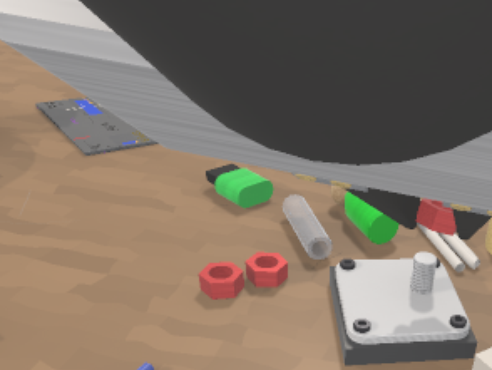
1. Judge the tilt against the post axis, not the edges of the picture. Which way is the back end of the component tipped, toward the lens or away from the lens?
Away from the lens

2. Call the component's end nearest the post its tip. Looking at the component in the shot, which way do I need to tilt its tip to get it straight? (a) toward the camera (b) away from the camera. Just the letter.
b

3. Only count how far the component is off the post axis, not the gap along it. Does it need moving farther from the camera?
Yes.

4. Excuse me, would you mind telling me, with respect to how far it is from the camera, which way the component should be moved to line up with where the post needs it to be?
Farther from the camera

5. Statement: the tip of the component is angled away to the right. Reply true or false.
false

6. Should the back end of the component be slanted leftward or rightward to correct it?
It should be slanted leftward.

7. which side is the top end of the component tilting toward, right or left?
right

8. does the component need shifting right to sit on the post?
no

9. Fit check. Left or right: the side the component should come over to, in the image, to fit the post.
Left
